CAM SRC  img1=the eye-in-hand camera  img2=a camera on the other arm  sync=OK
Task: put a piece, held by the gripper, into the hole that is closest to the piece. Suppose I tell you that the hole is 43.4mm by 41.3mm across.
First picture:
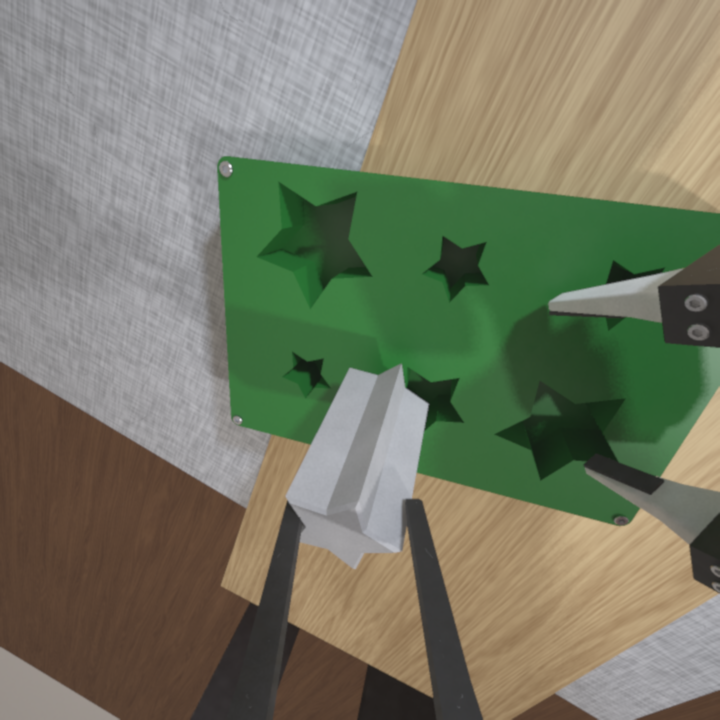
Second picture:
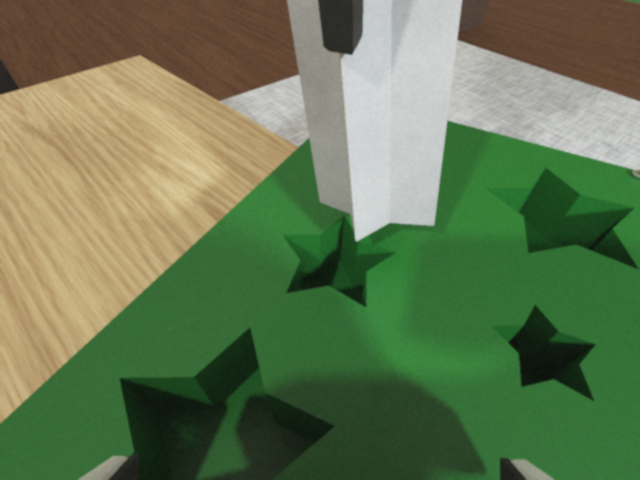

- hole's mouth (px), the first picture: (426, 402)
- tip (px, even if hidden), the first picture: (384, 393)
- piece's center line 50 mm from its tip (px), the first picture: (358, 471)
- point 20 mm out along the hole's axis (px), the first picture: (422, 423)
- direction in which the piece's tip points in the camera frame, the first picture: [0.27, -0.55, 0.79]
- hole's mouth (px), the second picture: (334, 257)
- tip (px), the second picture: (379, 204)
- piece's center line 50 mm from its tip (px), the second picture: (377, 56)
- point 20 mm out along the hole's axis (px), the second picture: (337, 218)
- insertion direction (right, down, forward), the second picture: [-0.01, 0.67, 0.74]
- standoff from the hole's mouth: 12.1 mm
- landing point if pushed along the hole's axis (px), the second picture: (375, 227)
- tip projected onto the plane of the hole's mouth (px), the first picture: (388, 382)
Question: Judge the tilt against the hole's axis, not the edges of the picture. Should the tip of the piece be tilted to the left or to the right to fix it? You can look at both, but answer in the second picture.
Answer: The tip should be tilted to the left.
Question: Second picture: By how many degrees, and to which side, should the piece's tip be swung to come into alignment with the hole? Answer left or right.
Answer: 9 degrees, left
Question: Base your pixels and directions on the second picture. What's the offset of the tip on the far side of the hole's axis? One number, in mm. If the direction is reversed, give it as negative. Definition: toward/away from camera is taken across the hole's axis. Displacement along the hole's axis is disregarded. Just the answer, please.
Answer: 18.0
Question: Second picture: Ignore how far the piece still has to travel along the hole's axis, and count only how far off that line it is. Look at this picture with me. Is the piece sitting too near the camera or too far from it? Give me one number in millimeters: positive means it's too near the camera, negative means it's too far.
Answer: -18.0 mm
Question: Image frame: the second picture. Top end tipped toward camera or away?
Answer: away
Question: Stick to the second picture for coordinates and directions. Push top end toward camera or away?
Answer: toward
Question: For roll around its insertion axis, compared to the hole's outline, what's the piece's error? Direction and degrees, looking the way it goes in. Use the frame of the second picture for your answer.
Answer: Counterclockwise 20°
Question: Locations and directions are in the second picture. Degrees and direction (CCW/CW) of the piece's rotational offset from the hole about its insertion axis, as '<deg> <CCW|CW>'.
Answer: 20 CCW
